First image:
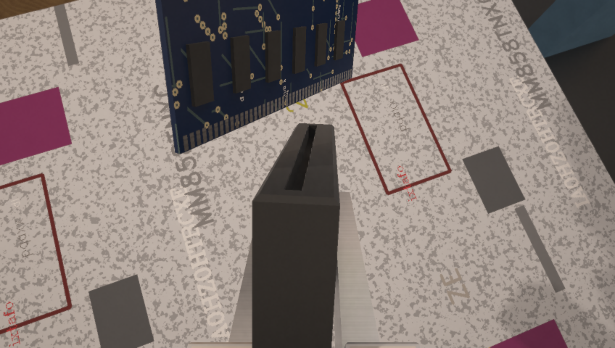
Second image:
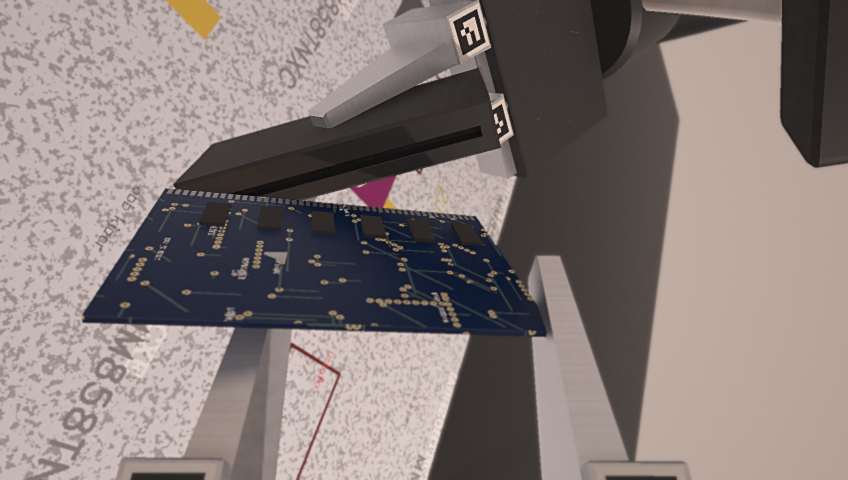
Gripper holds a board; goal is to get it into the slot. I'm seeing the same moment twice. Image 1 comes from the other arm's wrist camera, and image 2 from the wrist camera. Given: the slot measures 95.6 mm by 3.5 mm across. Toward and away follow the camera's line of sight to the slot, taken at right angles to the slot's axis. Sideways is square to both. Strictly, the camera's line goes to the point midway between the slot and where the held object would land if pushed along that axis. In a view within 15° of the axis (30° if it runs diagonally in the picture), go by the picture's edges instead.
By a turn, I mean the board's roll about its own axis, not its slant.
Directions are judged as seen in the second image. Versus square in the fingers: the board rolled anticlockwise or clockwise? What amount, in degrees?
9 deg clockwise
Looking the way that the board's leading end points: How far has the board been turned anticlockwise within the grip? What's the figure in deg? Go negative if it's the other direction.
-9
